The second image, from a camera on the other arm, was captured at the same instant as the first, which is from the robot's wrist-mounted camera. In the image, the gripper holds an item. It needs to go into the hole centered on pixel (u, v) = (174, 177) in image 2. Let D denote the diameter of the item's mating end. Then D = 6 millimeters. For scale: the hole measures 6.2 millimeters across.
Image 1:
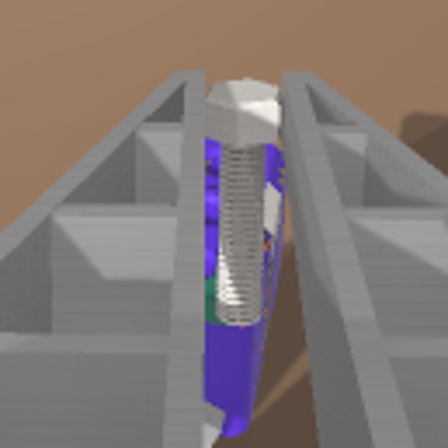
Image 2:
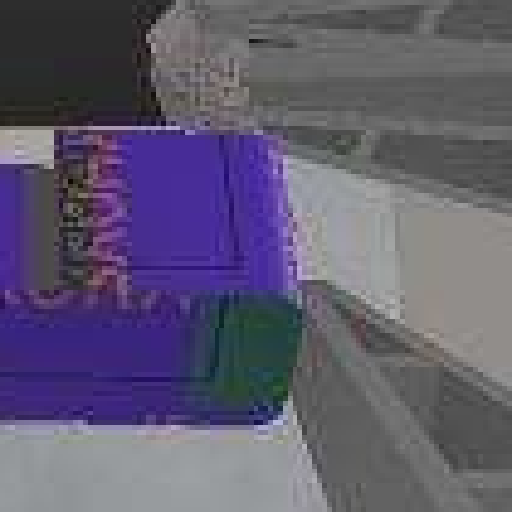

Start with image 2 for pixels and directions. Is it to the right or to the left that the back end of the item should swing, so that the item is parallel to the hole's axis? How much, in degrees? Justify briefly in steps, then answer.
Tip at (269, 235)
30 mm back along its center line: (195, 32)
If it were straight, that would be at (242, 39)
The difference has a component of 46.8 px to the left
At about 9.22 px/mm, that's 46.8 / 9.22 = 5.1 mm
Its back end leans asin(5.1 / 30) = 10° that way, so its tip points to the right
=> right, 10°
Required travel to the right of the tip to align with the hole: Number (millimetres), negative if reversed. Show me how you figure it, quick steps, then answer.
Tip at (269, 235), hole at (174, 177)
Gap along the axis ≈ 0.7 mm
Pushed straight in, it lands at (269, 240)
Its miss has a component of 87.5 px to the right
Scale that way ≈ 10.49 px/mm
Offset = 87.5 / 10.49 = 8.3 mm
=> -8.3
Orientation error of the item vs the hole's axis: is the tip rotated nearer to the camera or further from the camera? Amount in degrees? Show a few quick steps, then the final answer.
Tip at (269, 235)
30 mm back along its center line: (195, 32)
If it were straight, that would be at (242, 39)
The difference has a component of 15.8 px nearer to the camera
At about 6.9 px/mm, that's 15.8 / 6.9 = 2.3 mm
Its back end leans asin(2.3 / 30) = 4° that way, so its tip points further from the camera
=> further, 4°
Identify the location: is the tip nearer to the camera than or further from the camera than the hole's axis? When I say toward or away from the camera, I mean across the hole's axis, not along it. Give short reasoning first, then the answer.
Image 2: tip at (269, 235), hole at (174, 177)
Image 1: tip at (239, 315), hole at (190, 263)
Let g be the gap along the axis, d the offset away from image 2's camera, and s the offset to the right in image 2
s ≈ 8.3 mm
In image 2 it looks -6.5 mm out along the axis: 0.7 g - 0.71 d + 0.03 s = -6.5
In image 1 it looks 6.5 mm across the axis (right is positive): 0.94 d - 0.35 s = 6.5
Solving: g = 0.5 mm, d = 10.0 mm
=> further
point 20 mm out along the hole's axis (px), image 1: (193, 141)
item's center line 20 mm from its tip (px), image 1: (242, 172)
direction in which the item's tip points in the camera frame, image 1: [-0.01, 0.96, 0.29]
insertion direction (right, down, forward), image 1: [-0.02, 0.88, 0.47]
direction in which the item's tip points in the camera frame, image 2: [0.16, 0.74, -0.65]
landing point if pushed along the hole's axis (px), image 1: (239, 319)
